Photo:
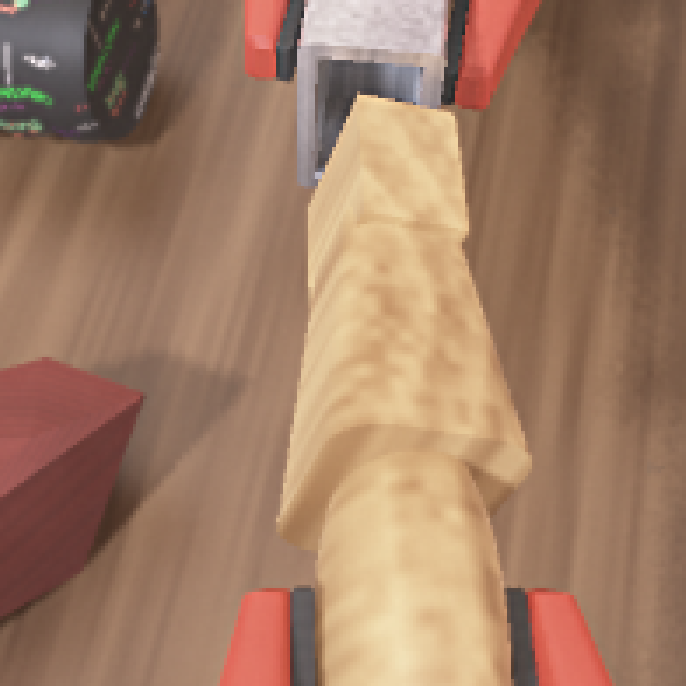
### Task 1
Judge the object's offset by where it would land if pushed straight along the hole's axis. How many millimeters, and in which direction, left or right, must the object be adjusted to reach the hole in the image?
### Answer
1.5 mm, left
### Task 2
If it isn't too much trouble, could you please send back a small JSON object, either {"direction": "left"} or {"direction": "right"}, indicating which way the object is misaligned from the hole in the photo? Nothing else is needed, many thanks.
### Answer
{"direction": "right"}
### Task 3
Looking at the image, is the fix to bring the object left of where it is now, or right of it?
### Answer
The fix is to bring it left.
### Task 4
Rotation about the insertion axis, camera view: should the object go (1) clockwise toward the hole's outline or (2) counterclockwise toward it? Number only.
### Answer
2
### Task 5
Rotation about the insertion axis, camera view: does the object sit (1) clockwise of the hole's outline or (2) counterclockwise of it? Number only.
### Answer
1
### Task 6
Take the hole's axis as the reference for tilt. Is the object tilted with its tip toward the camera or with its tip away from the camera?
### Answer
It's tilted 2° with its tip away from the camera.
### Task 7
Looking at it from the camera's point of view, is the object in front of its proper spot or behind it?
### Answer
behind
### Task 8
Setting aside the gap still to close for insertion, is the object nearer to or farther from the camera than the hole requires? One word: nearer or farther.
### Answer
farther
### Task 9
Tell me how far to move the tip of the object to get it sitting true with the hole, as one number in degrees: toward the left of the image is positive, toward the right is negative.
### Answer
-7°
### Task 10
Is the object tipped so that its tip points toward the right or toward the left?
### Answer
Its tip points toward the left.
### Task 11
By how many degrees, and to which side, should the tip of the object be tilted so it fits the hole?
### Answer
7° to the right
